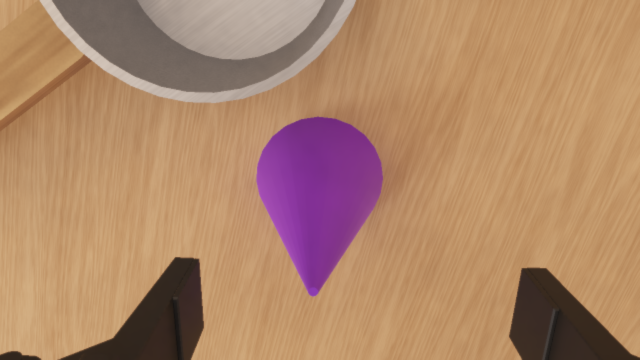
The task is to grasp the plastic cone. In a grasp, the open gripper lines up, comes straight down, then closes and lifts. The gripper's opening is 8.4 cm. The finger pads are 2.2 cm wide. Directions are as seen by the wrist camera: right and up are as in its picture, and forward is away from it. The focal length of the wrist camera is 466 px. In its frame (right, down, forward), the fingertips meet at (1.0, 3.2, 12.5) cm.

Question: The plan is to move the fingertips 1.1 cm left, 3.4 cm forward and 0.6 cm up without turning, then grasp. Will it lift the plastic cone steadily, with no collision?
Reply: Yes
